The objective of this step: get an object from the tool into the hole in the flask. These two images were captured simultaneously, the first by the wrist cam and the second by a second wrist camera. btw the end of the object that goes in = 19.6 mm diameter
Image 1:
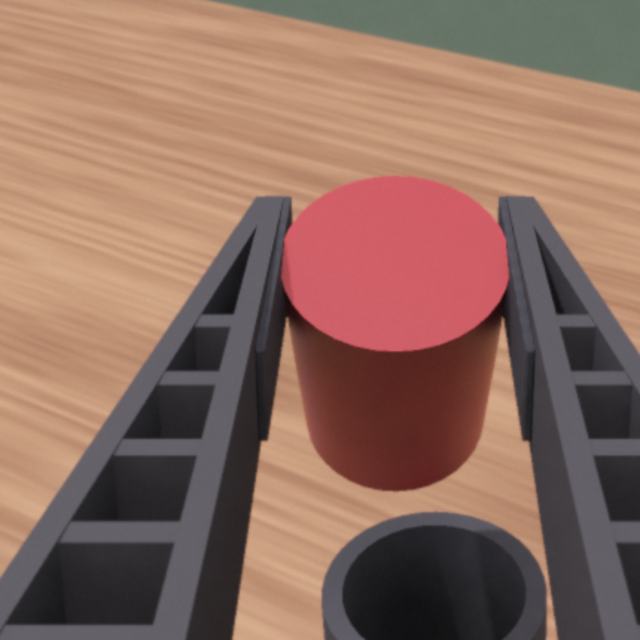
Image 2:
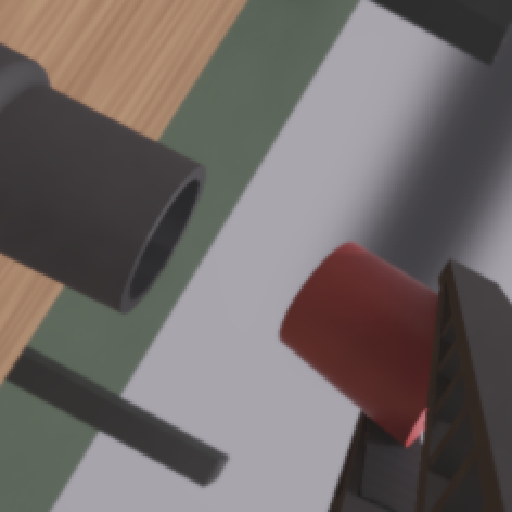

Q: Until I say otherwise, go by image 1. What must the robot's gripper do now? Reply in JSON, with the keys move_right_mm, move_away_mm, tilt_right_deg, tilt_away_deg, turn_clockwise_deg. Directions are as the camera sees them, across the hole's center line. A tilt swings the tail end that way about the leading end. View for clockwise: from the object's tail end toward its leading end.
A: {"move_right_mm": 3.4, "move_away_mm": -0.2, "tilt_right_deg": -2, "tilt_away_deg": 18, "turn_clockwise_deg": 0}
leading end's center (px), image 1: (395, 412)
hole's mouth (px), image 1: (433, 589)
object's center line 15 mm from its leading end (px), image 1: (395, 318)
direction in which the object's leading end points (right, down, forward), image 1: [0.00, 0.76, 0.65]
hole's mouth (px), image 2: (165, 239)
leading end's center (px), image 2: (318, 292)
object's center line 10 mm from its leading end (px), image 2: (372, 331)
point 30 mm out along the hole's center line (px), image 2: (347, 331)
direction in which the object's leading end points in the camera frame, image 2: [-0.81, -0.55, 0.20]
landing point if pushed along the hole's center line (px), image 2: (174, 219)
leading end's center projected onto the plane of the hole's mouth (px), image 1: (402, 589)
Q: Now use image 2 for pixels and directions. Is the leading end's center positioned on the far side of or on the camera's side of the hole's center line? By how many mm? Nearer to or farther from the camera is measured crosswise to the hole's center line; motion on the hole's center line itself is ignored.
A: camera's side, 1.2 mm
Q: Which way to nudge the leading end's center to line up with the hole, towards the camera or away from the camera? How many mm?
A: away, 1.2 mm
